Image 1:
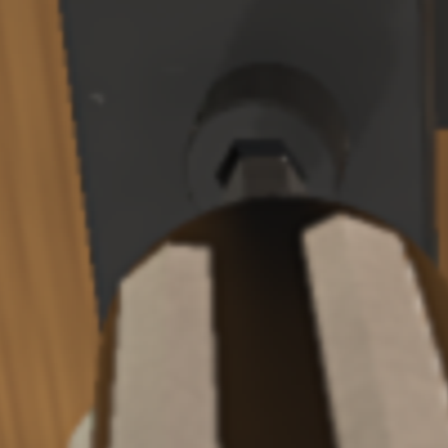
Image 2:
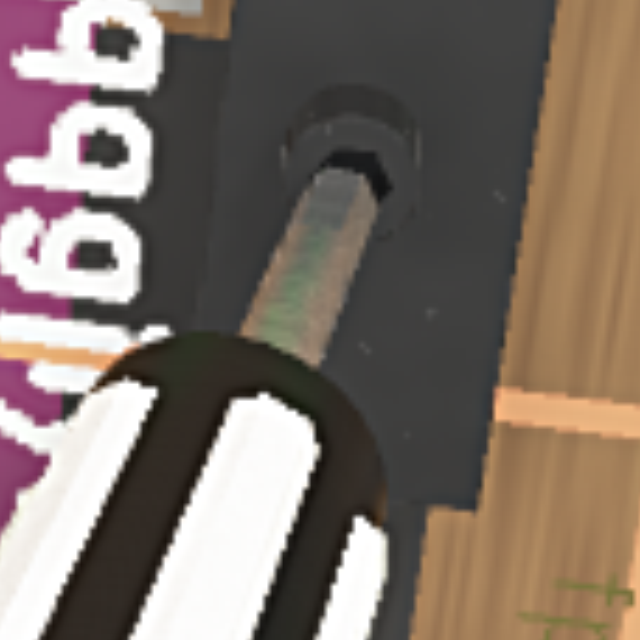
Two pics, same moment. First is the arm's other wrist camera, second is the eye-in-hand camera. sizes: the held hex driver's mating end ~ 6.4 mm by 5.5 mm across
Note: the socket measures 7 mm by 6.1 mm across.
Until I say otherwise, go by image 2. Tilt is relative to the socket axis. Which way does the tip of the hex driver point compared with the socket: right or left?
Right
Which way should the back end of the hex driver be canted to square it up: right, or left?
It should be canted right.
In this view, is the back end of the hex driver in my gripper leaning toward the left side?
Yes
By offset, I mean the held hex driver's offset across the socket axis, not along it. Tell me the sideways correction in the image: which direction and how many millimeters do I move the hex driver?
Right, 0.7 mm
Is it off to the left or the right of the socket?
left
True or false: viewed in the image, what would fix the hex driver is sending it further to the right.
True
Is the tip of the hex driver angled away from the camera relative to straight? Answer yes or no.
no
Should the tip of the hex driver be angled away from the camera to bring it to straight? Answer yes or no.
yes
